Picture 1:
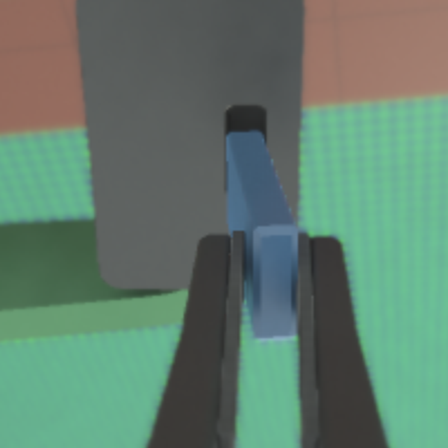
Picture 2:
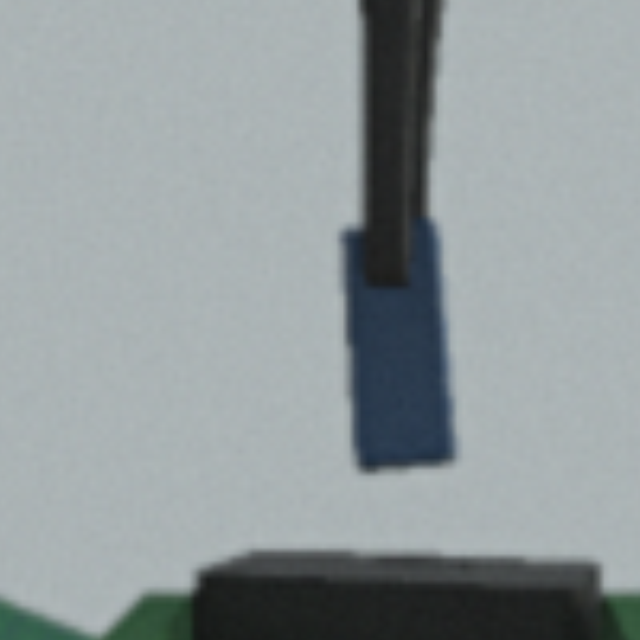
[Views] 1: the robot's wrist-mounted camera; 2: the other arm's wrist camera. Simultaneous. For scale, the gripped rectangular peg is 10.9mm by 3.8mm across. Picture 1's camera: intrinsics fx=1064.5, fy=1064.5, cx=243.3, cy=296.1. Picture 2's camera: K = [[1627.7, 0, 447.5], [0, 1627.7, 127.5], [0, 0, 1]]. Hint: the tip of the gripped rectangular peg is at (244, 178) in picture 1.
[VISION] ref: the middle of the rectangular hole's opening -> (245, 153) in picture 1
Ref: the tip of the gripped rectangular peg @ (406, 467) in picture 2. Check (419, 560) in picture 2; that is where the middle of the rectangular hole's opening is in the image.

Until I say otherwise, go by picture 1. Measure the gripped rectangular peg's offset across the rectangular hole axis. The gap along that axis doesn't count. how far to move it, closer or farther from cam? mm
farther, 2 mm
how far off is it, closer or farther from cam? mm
closer, 2 mm
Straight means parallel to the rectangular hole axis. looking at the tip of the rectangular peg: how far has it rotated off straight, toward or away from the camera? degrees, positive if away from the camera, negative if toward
+7°
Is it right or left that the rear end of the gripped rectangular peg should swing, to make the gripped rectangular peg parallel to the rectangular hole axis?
left
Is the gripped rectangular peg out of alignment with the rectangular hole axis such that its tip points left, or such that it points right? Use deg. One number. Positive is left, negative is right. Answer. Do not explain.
7
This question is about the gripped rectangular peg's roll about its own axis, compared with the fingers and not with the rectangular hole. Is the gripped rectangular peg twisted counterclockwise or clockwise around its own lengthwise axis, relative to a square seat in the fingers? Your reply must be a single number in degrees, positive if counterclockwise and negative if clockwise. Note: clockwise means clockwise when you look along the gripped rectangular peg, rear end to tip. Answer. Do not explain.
0
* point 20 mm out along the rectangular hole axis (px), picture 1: (240, 241)
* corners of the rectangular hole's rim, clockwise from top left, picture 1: (225, 106), (266, 106), (265, 198), (226, 198)
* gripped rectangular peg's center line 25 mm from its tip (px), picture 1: (273, 278)
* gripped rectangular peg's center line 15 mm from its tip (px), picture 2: (396, 330)
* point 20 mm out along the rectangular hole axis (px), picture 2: (423, 370)
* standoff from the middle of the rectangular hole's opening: 10 mm
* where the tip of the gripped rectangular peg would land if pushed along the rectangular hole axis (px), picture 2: (404, 559)
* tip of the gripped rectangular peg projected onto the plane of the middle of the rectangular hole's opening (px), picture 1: (246, 140)
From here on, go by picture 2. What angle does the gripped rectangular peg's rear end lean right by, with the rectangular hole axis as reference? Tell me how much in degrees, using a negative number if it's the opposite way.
-5
